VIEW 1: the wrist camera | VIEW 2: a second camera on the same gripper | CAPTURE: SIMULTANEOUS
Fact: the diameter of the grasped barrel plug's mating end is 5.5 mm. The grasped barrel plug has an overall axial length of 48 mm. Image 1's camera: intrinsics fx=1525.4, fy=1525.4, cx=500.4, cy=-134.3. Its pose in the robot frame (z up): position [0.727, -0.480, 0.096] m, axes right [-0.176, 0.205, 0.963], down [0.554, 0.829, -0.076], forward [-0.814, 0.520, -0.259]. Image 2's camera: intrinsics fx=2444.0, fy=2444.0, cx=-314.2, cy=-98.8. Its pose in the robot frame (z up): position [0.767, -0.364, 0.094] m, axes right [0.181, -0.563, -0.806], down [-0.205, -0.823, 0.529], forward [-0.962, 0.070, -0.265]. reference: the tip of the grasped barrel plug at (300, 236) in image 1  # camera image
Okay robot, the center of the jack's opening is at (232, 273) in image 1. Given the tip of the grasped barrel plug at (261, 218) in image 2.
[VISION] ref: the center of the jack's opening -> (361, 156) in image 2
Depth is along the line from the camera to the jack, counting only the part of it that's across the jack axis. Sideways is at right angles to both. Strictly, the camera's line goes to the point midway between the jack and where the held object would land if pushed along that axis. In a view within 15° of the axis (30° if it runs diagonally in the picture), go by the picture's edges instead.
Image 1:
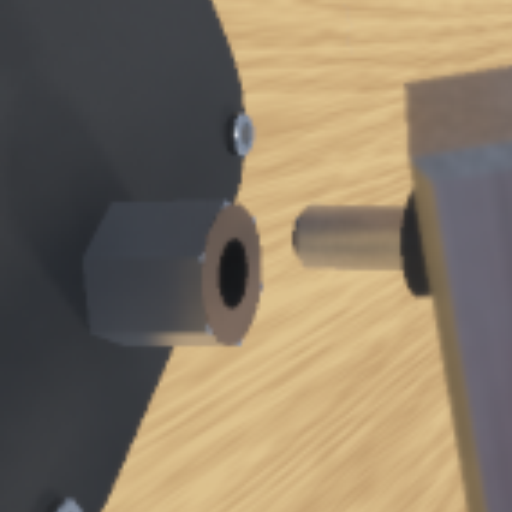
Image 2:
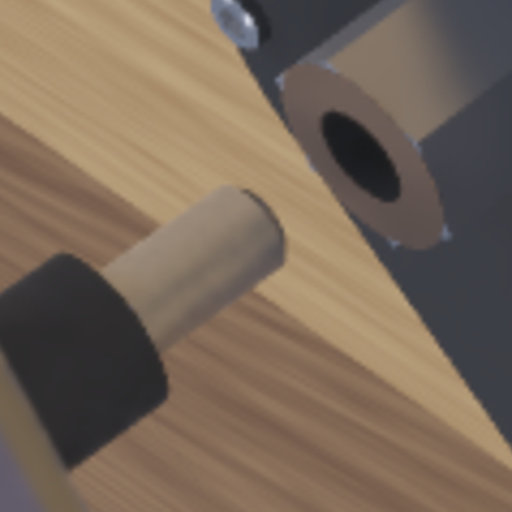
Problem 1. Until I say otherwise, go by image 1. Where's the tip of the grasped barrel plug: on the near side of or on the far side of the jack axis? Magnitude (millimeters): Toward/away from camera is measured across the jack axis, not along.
far side, 2.6 mm
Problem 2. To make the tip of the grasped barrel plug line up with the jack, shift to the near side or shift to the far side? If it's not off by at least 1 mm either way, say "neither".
near side
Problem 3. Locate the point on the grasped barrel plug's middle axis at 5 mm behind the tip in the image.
(354, 237)
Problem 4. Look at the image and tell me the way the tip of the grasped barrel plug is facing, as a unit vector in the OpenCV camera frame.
[-0.96, 0.04, 0.26]
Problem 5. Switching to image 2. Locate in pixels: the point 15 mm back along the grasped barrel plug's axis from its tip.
(50, 369)
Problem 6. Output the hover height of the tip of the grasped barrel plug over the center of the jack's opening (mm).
5.2 mm
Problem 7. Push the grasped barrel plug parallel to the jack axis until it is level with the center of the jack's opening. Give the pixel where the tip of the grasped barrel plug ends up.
(330, 166)
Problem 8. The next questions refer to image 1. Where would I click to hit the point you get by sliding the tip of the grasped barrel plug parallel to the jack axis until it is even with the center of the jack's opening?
(246, 236)
